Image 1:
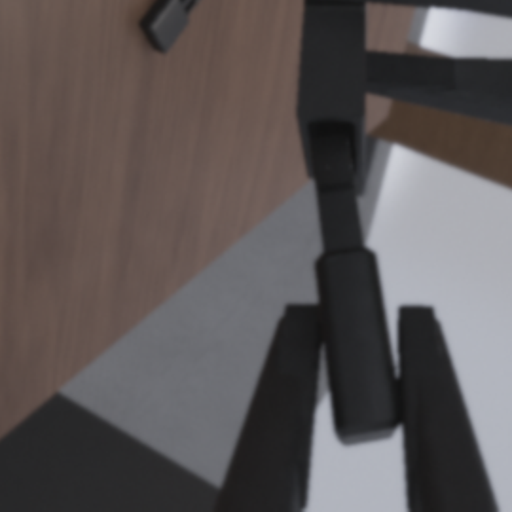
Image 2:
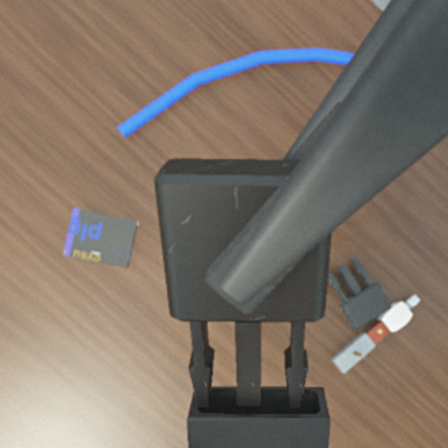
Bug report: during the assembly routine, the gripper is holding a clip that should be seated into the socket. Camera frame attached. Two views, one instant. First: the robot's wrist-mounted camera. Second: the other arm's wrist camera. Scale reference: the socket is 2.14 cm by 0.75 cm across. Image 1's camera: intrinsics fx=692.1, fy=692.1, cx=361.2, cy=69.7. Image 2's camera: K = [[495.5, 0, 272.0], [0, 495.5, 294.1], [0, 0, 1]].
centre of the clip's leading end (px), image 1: [329, 159]
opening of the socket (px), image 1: [333, 151]
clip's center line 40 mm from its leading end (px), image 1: [367, 426]
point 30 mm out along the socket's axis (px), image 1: [326, 343]
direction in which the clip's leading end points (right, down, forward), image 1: [-0.15, -0.85, 0.51]
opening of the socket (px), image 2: [259, 401]
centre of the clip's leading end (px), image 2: [249, 395]
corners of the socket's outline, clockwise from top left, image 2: [201, 389], [317, 389], [321, 414], [196, 413]
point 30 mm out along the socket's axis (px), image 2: [261, 238]
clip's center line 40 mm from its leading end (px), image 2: [246, 177]
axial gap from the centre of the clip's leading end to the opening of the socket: 0.7 mm
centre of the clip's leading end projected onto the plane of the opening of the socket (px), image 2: [249, 399]
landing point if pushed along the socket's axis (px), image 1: [330, 155]
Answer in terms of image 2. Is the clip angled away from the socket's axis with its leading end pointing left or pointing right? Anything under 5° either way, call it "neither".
neither
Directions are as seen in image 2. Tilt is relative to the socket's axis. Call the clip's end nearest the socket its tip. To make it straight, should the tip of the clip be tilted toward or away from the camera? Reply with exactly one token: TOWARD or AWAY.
TOWARD
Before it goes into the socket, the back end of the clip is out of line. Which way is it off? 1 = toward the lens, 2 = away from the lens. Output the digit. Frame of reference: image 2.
1
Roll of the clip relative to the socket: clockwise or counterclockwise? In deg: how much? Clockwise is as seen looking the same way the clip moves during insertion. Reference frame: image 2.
clockwise, 1°
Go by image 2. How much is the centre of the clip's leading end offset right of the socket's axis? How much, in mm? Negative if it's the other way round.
-1.7
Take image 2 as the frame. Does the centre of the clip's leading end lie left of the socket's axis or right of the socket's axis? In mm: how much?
left, 1.7 mm
